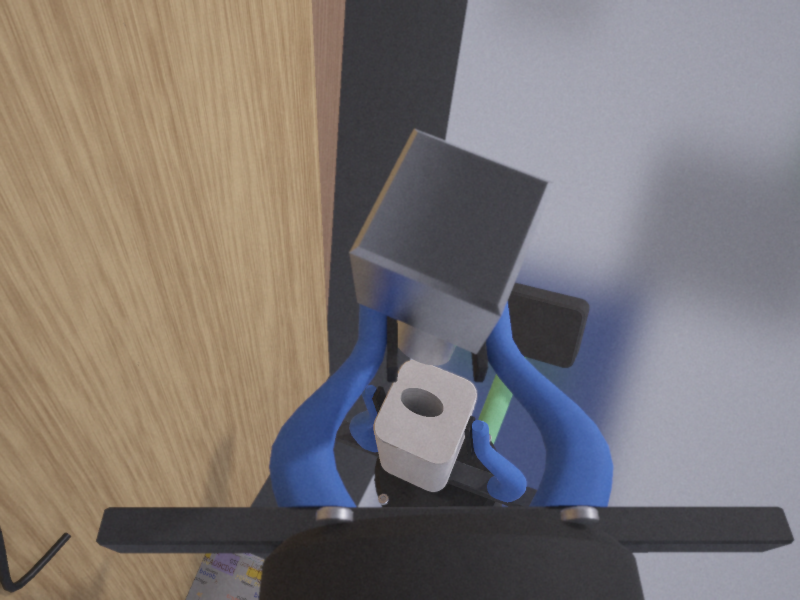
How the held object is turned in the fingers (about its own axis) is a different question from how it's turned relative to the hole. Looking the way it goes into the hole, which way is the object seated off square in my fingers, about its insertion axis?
Clockwise

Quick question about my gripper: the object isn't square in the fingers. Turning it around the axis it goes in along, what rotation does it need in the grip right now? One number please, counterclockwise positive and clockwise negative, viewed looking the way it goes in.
24.2°

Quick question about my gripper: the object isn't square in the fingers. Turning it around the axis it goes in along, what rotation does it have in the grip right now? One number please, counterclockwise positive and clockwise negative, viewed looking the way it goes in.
-24.2°

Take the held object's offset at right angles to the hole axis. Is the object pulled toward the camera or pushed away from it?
pulled

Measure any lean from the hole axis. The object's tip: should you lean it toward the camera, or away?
toward

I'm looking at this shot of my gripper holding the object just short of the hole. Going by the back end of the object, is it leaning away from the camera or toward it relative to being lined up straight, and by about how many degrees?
Toward the camera, 10.0°

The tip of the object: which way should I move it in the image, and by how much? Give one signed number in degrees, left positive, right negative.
-2.9°
